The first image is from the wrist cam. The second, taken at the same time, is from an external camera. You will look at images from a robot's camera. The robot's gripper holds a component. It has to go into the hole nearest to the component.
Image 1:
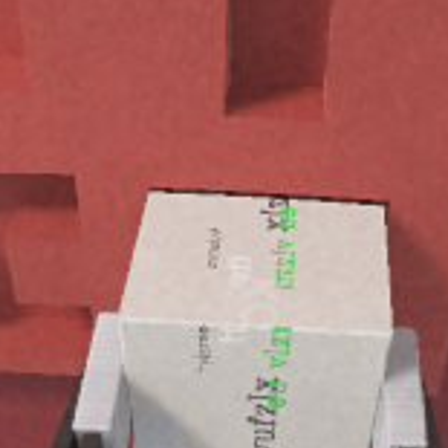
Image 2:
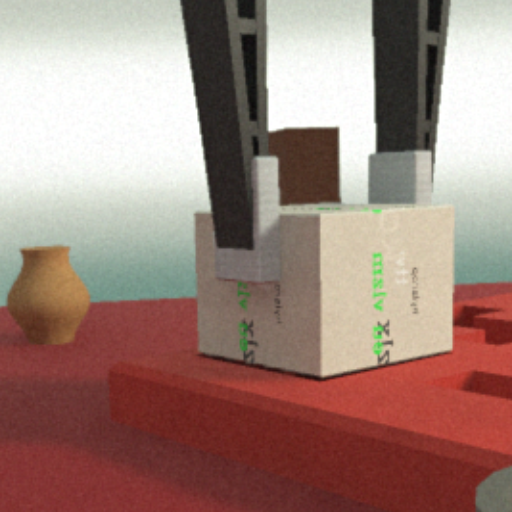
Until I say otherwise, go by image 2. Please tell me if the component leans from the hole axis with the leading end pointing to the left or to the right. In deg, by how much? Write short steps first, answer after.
Leading end at (323, 352)
30 mm back along its center line: (322, 213)
If it were straight, that would be at (321, 213)
The difference has a component of 0.7 px to the right
At about 4.72 px/mm, that's 0.7 / 4.72 = 0.1 mm
Its tail end leans asin(0.1 / 30) = 0° that way
Answer: 0°
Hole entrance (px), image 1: (264, 283)
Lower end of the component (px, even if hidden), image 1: (262, 284)
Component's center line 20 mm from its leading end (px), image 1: (255, 364)
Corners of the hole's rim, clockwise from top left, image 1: (149, 187), (389, 201), (362, 366), (159, 355)
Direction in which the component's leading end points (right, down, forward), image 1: [0.01, -0.76, 0.65]
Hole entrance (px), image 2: (321, 353)
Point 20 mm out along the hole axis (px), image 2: (320, 262)
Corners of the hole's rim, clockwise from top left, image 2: (193, 355), (323, 332), (454, 352), (319, 381)
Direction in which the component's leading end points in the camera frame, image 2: [0.03, 0.98, 0.19]
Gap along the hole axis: 0.3 mm
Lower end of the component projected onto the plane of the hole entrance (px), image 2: (323, 353)
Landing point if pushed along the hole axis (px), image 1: (262, 283)
